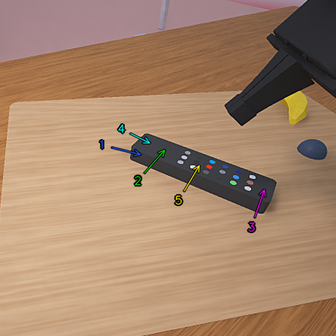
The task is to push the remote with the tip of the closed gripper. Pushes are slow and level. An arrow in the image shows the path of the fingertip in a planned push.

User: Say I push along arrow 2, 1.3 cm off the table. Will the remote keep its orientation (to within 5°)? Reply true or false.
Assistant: false
